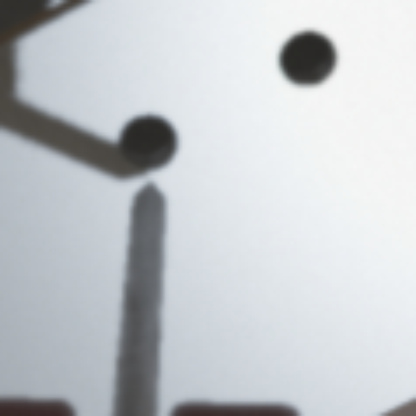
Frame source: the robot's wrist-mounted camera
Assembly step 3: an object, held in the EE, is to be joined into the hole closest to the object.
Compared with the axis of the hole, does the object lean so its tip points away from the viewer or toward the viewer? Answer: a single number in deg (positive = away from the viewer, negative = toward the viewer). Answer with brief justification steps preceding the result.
If it were straight, the object would be seen about 21° from end-on
It's seen about 23° from end-on
Its back end leans 23 - 21 = 2° away from the viewer, so its tip points toward the viewer
So: -2

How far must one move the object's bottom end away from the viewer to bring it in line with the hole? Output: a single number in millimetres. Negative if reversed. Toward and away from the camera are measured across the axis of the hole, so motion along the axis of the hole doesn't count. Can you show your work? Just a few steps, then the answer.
Tip at (150, 181), hole at (148, 142)
Gap along the axis ≈ 1.3 mm
Pushed straight in, it lands at (150, 177)
Its miss has a component of 34.4 px away from the viewer
Scale that way ≈ 9.0 px/mm
Offset = 34.4 / 9.0 = 3.8 mm
So: -3.8

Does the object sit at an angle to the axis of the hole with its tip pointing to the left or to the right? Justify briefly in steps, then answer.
Tip at (150, 181)
30 mm back along its center line: (141, 312)
If it were straight, that would be at (172, 298)
The difference has a component of 33.0 px to the left
At about 11.16 px/mm, that's 33.0 / 11.16 = 3.0 mm
Its back end leans asin(3.0 / 30) = 6° that way, so its tip points to the right
So: Right
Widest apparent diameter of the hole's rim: 58 px
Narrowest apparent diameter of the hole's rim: 54 px
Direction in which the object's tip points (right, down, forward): [0.04, -0.33, 0.94]
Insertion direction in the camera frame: [-0.05, -0.29, 0.96]
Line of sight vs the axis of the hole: 20°
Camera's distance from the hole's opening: 20.5 cm
